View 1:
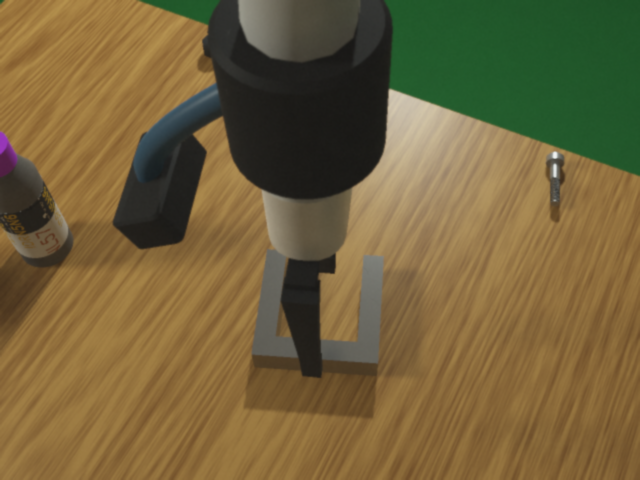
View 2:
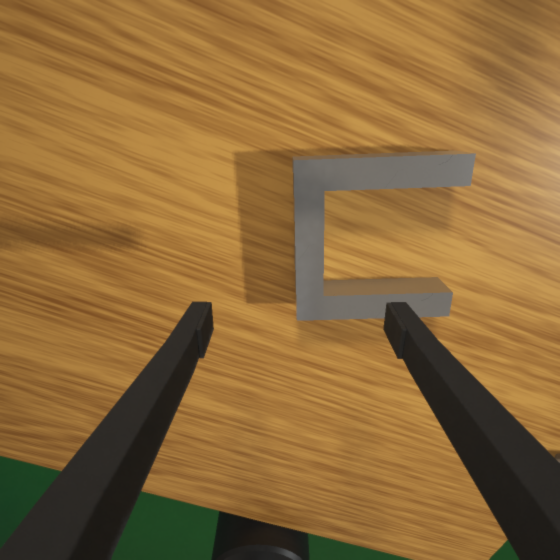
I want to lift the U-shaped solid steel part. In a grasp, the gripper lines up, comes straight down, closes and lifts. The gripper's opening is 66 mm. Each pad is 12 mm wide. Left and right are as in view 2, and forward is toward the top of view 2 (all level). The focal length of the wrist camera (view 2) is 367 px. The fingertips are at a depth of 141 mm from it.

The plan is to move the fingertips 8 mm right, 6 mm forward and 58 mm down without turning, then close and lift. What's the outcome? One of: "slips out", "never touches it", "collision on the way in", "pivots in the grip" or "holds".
never touches it

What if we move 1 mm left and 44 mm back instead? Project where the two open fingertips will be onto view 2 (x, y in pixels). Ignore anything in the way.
[217, 405] and [370, 405]

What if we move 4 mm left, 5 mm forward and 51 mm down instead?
[222, 257] and [352, 257]
